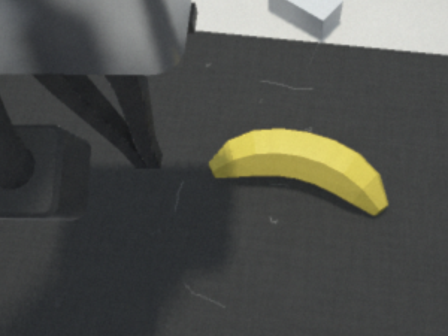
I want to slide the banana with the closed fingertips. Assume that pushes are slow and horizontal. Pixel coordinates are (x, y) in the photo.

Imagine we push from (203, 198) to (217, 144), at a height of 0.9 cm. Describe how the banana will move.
It slides, and turns clockwise by about 20° (seen from above).
